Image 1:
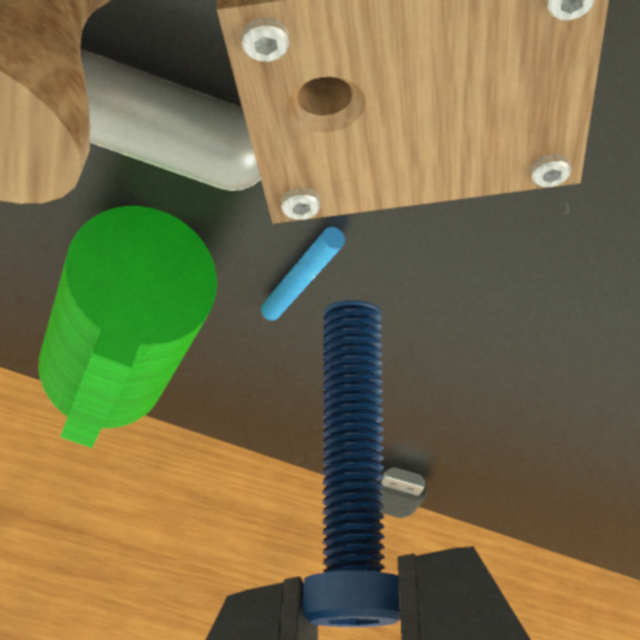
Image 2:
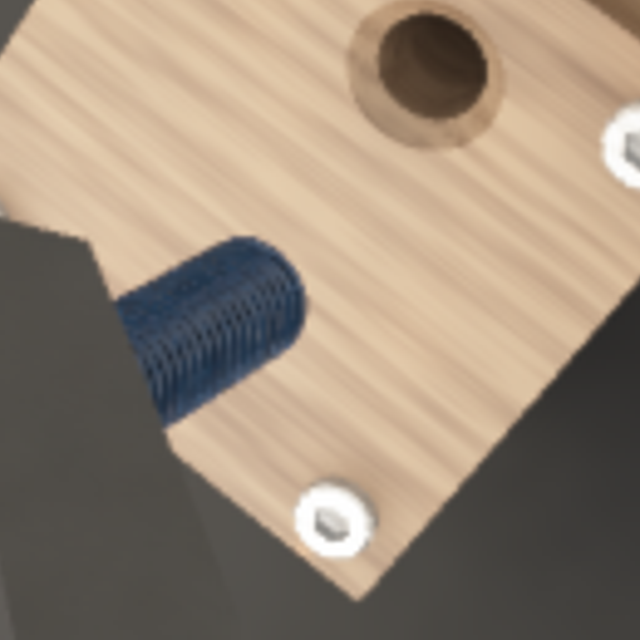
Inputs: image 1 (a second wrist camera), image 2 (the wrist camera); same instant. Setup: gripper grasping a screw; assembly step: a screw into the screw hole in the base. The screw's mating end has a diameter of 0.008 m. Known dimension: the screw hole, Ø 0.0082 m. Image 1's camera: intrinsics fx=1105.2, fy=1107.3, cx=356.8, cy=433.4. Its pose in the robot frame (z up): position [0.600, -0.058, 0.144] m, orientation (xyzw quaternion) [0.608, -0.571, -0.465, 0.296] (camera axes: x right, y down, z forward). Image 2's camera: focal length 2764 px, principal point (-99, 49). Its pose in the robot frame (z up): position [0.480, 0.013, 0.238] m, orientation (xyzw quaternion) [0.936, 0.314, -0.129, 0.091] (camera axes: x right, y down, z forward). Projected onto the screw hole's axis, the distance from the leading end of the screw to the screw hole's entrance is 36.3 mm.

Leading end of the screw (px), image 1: (352, 311)
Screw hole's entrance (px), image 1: (325, 105)
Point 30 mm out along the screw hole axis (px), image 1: (344, 276)
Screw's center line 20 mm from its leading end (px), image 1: (352, 456)
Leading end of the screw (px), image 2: (250, 298)
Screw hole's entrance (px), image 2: (424, 75)
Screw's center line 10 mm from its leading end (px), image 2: (178, 340)
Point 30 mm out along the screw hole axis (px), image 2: (277, 239)
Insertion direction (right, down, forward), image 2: [0.46, -0.34, 0.82]
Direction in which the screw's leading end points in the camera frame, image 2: [0.52, -0.17, 0.84]
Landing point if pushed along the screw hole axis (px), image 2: (433, 90)
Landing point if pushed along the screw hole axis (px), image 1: (328, 99)
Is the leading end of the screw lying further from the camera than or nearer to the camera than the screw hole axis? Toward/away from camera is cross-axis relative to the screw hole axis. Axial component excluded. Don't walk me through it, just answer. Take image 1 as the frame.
Nearer
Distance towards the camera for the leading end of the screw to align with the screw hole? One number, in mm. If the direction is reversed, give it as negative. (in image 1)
-1
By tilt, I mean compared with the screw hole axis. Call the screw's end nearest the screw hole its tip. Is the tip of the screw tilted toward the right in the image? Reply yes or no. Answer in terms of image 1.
yes
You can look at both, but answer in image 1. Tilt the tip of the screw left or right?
Left
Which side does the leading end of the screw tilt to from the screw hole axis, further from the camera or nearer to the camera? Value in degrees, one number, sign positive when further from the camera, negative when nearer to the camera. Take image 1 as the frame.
-8
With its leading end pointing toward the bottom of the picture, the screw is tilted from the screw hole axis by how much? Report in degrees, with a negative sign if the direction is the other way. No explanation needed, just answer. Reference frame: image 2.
9
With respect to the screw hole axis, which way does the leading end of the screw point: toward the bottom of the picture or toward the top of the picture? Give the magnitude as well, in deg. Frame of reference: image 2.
9° down
